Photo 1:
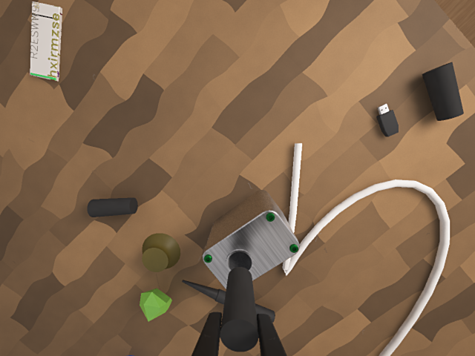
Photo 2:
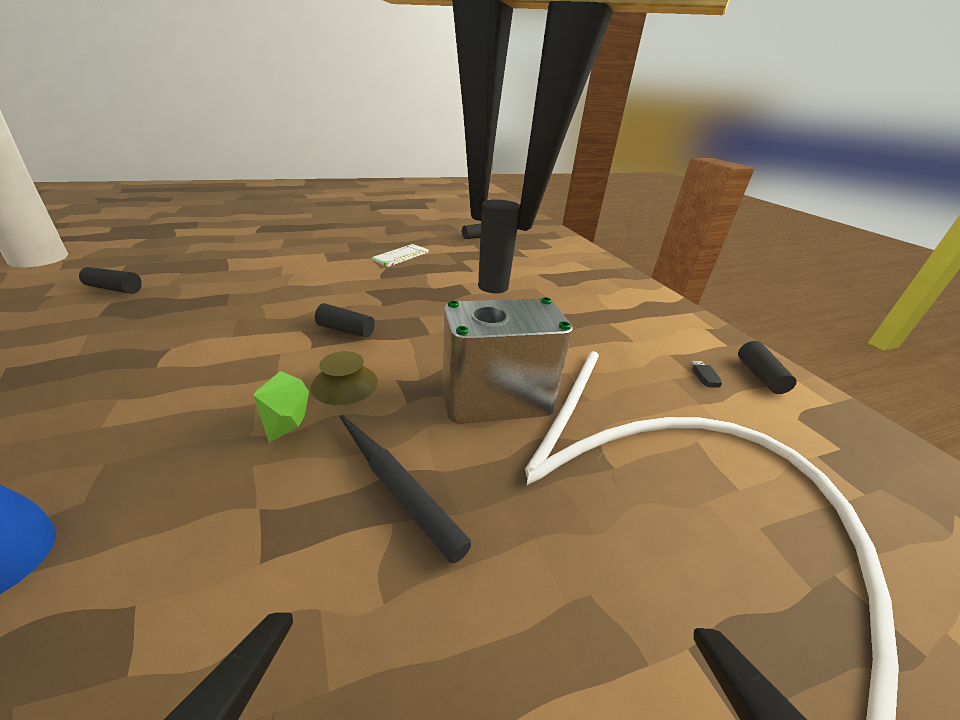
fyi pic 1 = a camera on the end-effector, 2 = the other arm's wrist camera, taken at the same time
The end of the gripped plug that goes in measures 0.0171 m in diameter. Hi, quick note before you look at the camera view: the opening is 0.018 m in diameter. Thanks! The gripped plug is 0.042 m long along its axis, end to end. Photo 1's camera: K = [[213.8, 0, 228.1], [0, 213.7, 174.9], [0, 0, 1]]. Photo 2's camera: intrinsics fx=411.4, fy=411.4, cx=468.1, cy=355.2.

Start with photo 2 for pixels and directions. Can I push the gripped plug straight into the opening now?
Yes. It's lined up and straight, so guide it straight in.
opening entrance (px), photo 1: [239, 262]
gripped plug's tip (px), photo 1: [239, 277]
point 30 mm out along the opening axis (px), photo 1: [239, 291]
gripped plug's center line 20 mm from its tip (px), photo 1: [239, 300]
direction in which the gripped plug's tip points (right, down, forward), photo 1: [0.06, -0.18, 0.98]
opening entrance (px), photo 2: [490, 314]
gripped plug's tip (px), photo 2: [493, 286]
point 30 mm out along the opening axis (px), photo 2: [495, 262]
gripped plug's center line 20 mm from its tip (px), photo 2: [496, 249]
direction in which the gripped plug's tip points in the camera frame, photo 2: [-0.06, 0.82, 0.56]
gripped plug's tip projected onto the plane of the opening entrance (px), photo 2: [490, 314]
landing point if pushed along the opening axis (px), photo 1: [240, 263]

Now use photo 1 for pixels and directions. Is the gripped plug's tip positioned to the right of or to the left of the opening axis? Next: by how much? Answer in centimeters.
0.0 cm
